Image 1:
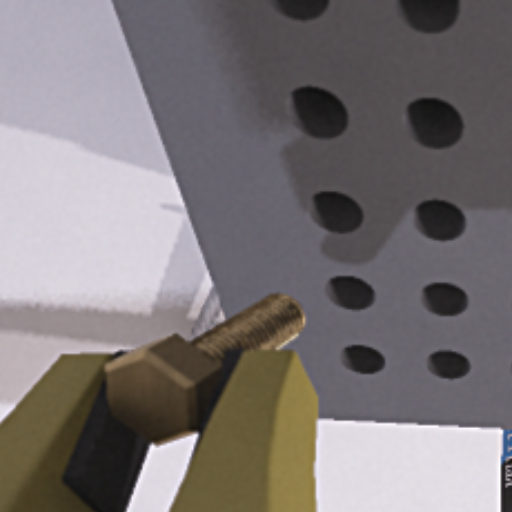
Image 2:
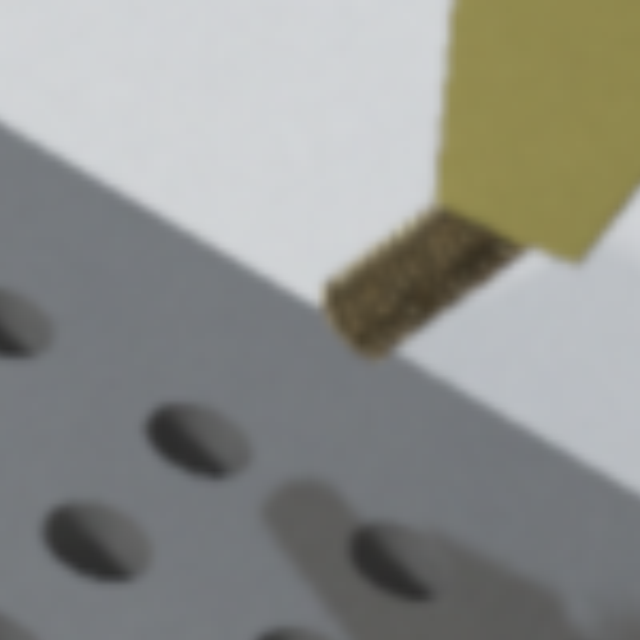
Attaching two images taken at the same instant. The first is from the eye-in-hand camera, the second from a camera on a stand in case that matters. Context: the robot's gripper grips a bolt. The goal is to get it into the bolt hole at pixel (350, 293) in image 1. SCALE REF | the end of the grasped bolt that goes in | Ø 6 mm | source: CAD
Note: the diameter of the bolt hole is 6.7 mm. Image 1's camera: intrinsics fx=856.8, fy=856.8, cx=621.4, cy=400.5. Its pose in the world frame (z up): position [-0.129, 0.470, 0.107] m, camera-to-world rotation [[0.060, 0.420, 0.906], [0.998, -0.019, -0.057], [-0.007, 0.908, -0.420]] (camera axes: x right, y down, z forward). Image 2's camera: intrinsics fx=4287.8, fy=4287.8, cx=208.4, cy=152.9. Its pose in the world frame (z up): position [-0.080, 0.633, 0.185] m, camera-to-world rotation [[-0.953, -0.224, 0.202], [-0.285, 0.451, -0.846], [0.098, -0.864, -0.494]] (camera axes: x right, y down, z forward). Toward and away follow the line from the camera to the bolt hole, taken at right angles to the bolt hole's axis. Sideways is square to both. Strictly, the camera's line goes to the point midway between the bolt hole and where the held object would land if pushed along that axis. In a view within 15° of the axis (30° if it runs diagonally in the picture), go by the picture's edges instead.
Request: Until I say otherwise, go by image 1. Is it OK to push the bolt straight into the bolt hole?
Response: No. Tilt the bolt's tail end 20° right and 22° farther from the camera, pivoting on its leading end. Shift the bolt 7 mm right and 2 mm farther from the camera. Then slide it straight in.
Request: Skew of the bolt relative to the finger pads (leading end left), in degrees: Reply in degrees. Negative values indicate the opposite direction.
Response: -9
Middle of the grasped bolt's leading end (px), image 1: x=284, y=314
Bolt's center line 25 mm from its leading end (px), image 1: x=157, y=396
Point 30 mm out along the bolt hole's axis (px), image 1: x=305, y=480
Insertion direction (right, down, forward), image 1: [-0.02, -0.79, 0.61]
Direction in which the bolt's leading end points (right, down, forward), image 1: [0.15, -0.41, 0.90]
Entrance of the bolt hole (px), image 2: x=198, y=440
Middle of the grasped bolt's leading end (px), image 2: x=351, y=321
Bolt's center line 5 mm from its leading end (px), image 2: x=414, y=275
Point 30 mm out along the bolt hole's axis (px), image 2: x=357, y=39
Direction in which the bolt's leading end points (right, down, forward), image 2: [-0.72, 0.55, 0.41]
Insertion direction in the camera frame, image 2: [-0.29, 0.78, 0.56]
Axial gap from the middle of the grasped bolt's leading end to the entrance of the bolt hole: 9 mm
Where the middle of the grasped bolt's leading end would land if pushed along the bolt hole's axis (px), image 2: x=306, y=430
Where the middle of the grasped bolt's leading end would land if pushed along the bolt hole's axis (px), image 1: x=298, y=266
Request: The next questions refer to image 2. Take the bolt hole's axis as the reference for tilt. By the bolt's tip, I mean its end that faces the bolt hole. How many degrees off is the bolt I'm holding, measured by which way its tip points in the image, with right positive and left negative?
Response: -29°
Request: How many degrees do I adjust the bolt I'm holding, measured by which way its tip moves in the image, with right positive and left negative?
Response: 29°
